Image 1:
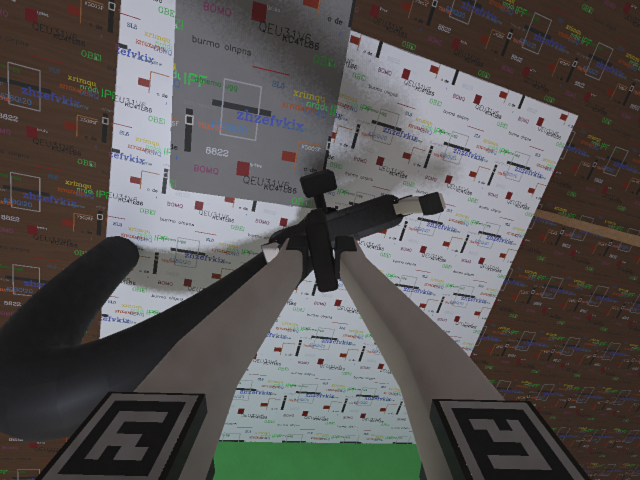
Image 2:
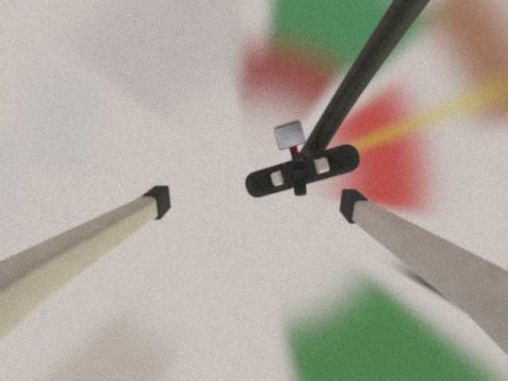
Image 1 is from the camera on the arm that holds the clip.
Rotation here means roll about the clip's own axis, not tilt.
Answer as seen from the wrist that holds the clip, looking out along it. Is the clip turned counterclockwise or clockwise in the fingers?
Counterclockwise
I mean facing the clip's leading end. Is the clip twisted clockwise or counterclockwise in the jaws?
Clockwise
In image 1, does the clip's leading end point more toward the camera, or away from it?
Away
